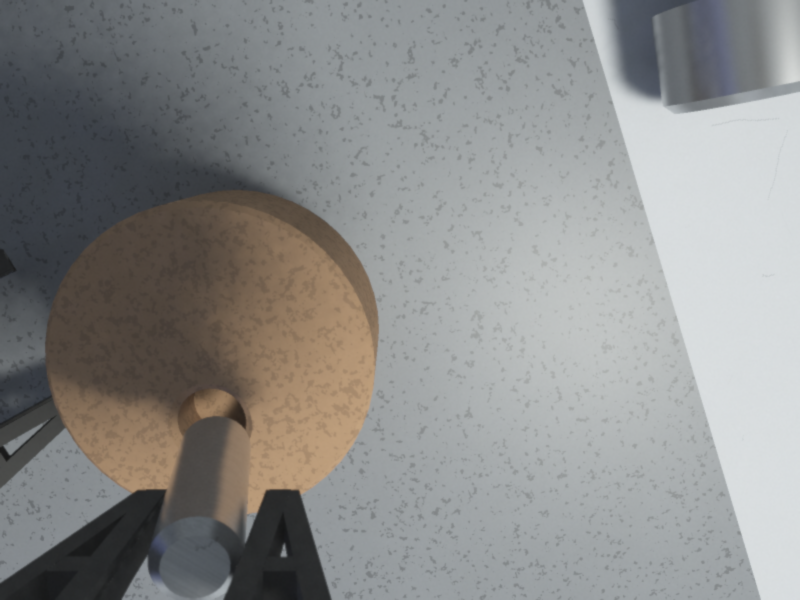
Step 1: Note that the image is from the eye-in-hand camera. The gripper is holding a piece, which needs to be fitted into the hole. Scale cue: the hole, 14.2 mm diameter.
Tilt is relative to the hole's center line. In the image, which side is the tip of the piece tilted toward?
Left

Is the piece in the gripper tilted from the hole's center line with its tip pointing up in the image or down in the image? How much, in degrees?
Down, 0.4 degrees

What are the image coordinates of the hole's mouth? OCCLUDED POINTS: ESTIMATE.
(210, 424)

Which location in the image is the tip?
(216, 444)

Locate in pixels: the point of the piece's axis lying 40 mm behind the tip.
(196, 557)

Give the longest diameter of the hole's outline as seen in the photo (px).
70 px

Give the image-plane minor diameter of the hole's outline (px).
64 px

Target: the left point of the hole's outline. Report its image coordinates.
(175, 424)

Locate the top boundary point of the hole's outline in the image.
(208, 391)

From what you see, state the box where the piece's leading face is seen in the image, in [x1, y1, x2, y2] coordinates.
[191, 422, 241, 467]

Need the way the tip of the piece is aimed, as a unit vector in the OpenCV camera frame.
[-0.17, -0.20, 0.96]

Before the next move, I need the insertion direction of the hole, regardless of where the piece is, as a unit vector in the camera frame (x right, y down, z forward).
[0.00, -0.21, 0.98]

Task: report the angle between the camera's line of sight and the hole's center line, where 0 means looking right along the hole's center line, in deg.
25.6 degrees

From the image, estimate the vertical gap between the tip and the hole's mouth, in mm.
11.0 mm

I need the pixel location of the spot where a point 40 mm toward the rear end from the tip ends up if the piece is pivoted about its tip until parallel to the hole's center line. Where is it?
(145, 561)

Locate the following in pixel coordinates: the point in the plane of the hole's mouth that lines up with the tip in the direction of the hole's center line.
(229, 423)
